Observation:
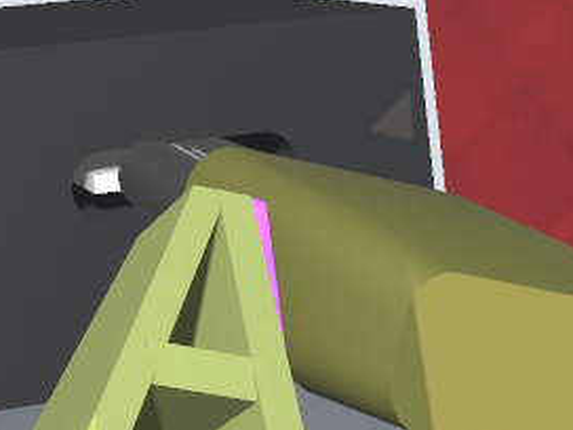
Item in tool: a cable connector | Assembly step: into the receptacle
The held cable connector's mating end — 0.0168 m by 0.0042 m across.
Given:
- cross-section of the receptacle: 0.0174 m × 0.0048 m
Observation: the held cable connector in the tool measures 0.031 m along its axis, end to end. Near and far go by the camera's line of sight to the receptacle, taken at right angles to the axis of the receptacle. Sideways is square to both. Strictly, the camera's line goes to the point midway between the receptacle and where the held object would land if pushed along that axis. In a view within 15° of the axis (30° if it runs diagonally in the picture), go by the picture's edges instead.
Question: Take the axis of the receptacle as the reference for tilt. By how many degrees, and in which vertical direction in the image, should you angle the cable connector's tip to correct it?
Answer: 4° down

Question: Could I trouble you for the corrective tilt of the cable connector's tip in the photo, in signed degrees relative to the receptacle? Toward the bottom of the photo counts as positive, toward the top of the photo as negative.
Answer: +4°

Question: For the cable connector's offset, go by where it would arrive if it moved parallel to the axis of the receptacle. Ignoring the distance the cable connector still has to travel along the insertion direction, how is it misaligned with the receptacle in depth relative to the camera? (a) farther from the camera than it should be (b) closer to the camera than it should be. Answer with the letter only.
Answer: b

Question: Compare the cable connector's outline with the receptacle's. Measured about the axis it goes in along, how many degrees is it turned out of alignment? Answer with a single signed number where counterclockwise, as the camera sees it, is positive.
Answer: -18 degrees

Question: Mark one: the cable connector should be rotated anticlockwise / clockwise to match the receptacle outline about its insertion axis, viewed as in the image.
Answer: anticlockwise

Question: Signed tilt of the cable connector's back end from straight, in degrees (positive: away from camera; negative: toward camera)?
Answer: +6°

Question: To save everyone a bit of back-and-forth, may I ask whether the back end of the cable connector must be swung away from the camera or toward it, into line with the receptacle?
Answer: Toward
